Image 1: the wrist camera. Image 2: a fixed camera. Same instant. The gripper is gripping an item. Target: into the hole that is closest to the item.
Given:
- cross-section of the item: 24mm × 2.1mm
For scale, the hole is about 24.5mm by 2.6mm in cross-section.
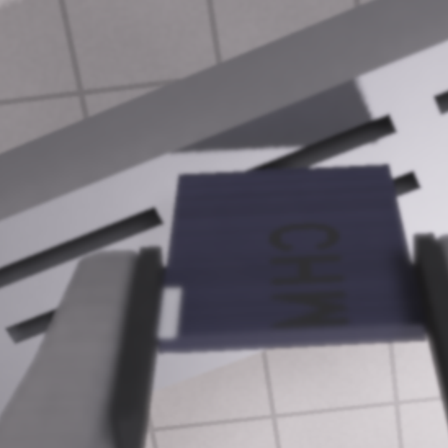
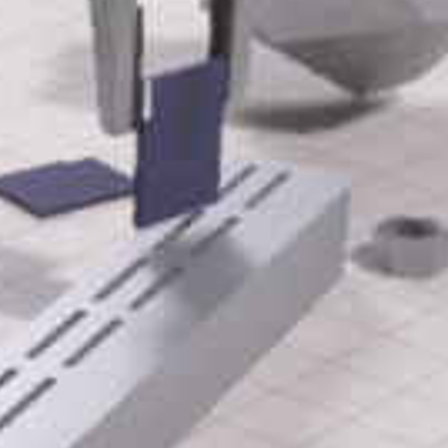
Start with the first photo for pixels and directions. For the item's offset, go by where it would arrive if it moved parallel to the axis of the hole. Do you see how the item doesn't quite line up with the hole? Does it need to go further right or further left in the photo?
It needs to go further right.

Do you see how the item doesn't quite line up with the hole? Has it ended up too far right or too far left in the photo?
It's ended up too far left.

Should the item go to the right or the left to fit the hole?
It should go to the right.

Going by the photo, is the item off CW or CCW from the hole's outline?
It's off 20.7° CW.
